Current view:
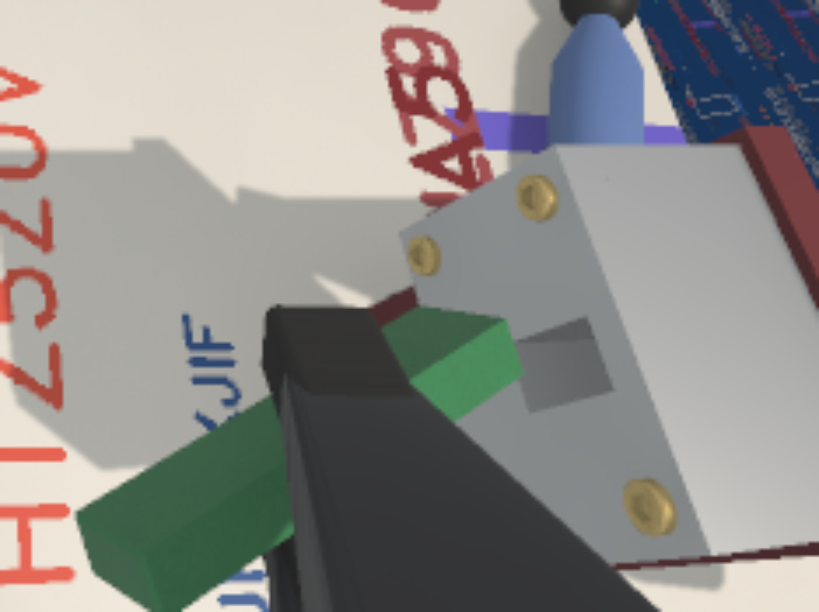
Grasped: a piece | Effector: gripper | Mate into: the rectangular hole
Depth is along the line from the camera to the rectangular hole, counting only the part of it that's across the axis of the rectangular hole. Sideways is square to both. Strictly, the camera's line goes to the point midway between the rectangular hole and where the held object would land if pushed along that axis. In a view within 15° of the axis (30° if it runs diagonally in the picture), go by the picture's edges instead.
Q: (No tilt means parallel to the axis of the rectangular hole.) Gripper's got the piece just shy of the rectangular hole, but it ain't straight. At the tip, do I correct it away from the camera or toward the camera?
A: Toward

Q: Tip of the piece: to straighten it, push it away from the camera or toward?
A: Toward

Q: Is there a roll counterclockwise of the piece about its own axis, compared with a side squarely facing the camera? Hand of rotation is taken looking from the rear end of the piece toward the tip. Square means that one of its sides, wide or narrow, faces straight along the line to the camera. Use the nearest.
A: No

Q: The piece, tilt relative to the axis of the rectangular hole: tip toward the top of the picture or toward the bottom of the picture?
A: Up

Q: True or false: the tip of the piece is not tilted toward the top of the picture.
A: False

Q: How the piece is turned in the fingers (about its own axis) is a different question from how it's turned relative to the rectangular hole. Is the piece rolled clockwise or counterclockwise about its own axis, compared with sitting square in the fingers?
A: Counterclockwise

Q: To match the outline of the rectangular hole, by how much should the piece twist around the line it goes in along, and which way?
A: Anticlockwise, 23°.

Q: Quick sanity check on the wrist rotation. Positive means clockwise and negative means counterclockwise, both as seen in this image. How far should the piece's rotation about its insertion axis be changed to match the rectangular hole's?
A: -23°

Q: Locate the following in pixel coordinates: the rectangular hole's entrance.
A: (557, 366)

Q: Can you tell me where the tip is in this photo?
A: (471, 336)

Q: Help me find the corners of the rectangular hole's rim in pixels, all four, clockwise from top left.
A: (506, 344), (586, 315), (614, 391), (529, 413)

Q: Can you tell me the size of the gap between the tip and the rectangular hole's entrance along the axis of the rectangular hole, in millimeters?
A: 12.7 mm

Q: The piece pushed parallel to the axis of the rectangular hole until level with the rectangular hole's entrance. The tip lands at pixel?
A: (551, 331)
